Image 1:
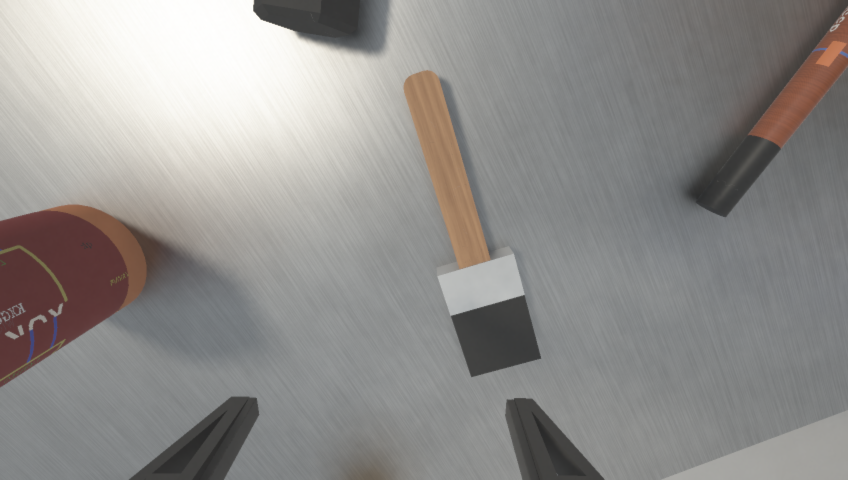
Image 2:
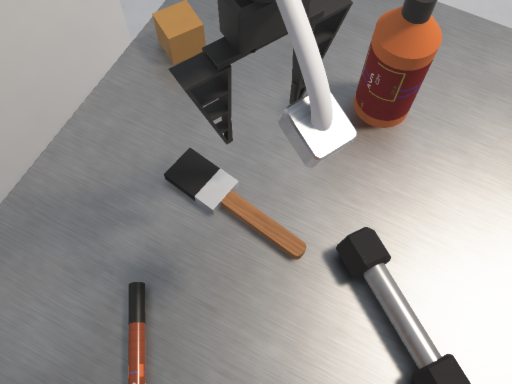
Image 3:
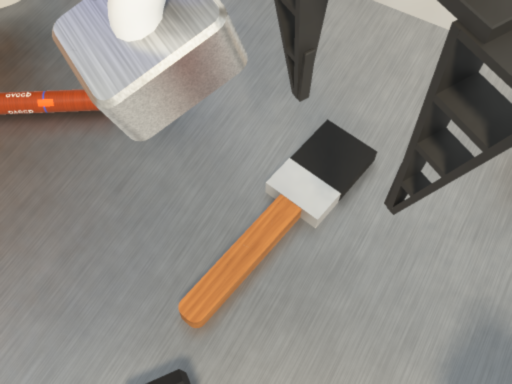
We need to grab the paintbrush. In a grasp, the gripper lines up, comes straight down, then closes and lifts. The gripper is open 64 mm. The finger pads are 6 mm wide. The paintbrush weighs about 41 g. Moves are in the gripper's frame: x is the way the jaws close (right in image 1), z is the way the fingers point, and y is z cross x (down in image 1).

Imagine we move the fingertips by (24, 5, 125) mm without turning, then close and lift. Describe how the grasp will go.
A finger hits the paintbrush on the way in.

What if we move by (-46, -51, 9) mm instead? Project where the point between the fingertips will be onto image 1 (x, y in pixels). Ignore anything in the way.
(191, 203)

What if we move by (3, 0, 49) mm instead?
(404, 314)

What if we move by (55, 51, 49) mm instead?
(527, 423)

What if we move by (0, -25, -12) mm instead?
(374, 346)

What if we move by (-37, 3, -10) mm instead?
(223, 446)

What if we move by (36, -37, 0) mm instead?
(533, 276)

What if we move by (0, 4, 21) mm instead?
(389, 369)

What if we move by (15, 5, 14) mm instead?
(438, 386)
